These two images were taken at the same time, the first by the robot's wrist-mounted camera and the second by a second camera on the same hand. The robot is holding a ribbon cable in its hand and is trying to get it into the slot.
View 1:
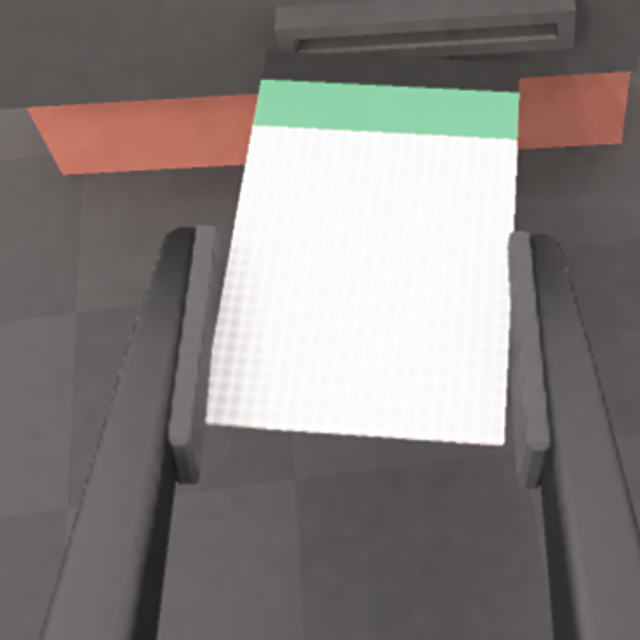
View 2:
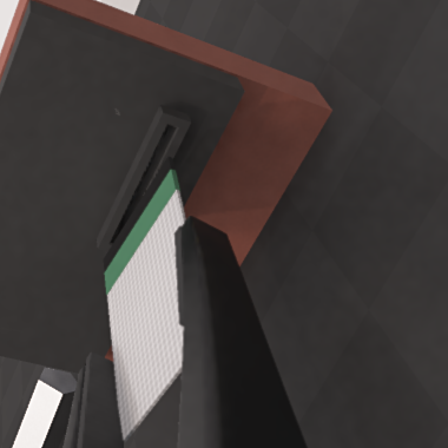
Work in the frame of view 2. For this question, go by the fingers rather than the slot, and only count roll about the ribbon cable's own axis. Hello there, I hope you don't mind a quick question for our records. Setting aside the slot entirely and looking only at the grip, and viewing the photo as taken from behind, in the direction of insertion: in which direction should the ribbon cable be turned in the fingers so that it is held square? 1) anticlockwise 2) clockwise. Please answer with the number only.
2
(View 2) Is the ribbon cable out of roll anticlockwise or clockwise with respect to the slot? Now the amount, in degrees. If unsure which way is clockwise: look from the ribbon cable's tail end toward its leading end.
clockwise, 3°
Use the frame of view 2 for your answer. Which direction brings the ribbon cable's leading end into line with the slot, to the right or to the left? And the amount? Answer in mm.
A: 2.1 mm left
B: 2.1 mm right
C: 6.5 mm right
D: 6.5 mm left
B
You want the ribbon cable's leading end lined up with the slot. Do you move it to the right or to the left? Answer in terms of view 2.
right
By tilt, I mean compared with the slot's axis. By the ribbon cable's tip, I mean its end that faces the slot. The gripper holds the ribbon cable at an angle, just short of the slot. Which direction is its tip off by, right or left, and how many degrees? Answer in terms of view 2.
Right, 2 degrees
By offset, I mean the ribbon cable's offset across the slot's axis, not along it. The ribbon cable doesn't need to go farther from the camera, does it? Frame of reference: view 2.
No, it doesn't.
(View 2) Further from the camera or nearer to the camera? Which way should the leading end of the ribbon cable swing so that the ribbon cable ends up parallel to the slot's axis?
further
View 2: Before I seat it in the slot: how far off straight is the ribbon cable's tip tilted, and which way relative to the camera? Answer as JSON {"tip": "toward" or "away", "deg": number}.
{"tip": "toward", "deg": 5}
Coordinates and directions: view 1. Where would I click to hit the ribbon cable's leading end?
(392, 59)
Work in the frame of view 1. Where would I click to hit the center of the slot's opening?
(425, 39)
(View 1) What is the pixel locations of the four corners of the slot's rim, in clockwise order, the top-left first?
(296, 41), (555, 25), (555, 36), (298, 52)
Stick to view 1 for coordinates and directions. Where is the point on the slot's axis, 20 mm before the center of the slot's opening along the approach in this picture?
(429, 190)
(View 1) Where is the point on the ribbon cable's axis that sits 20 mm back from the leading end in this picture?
(374, 217)
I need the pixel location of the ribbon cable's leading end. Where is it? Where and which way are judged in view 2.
(136, 210)
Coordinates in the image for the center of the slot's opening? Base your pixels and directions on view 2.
(142, 188)
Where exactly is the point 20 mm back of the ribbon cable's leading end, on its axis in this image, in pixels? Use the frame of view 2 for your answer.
(147, 283)
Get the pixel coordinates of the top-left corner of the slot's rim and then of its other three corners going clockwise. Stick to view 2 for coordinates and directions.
(168, 125), (176, 128), (118, 245), (110, 243)
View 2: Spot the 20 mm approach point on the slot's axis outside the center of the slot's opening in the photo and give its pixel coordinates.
(156, 249)
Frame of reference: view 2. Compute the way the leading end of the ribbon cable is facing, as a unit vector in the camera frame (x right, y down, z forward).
[-0.11, -0.63, 0.77]
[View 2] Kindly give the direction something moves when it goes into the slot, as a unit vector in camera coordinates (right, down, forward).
[-0.13, -0.55, 0.83]
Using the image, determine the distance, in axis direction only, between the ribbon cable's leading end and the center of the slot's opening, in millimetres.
2.8 mm
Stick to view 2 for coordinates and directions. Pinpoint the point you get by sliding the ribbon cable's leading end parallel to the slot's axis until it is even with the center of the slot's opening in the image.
(134, 202)
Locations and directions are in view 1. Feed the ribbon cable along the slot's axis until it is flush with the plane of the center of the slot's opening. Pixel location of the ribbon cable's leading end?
(392, 40)
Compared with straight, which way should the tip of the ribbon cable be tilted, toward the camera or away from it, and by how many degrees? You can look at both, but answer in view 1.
Away from the camera, 2°
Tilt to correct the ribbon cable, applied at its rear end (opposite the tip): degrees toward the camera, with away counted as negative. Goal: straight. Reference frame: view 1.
2°
